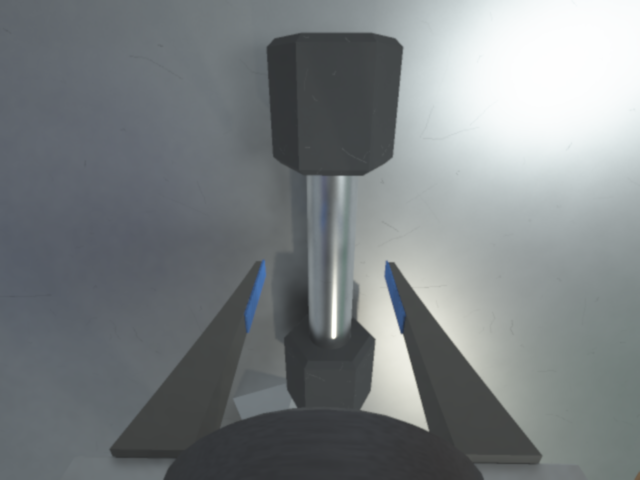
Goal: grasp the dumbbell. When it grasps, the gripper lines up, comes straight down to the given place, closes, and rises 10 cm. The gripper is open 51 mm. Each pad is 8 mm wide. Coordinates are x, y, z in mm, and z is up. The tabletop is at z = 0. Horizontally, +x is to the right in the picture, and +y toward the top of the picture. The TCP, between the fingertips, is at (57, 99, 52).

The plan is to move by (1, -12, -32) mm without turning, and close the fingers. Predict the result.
It's held firmly, and lifts cleanly.

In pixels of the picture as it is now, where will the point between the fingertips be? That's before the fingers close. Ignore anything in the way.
(327, 257)

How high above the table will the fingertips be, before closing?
21 mm

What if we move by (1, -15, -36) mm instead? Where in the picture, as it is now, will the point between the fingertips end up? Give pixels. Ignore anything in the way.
(327, 258)

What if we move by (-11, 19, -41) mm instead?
(303, 194)
